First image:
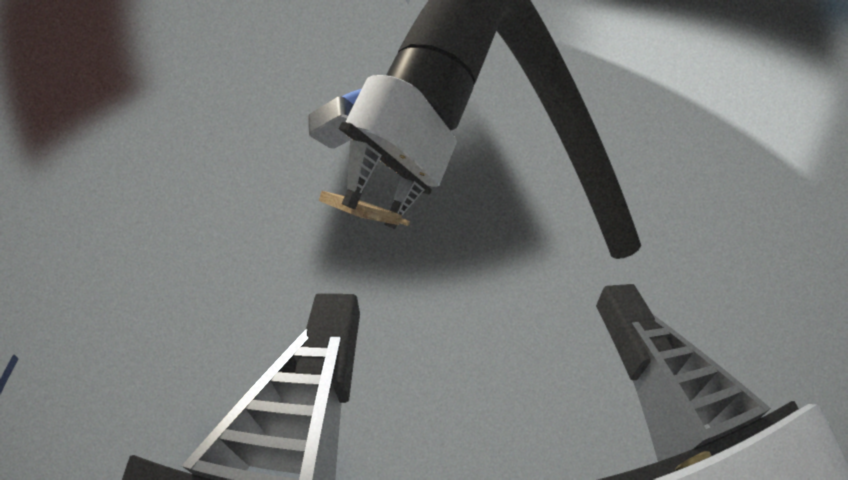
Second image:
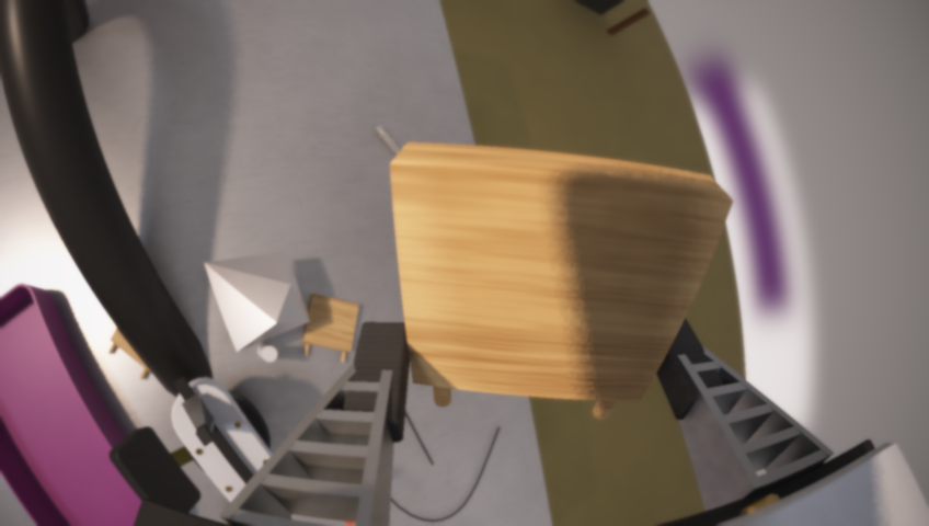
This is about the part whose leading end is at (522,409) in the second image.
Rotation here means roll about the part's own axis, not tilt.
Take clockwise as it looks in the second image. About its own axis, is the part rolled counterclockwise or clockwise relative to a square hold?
Clockwise
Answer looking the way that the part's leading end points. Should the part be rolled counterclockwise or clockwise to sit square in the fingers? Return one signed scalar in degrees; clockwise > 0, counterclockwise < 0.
-9
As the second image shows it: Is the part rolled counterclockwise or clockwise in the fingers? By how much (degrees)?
Clockwise, 9°
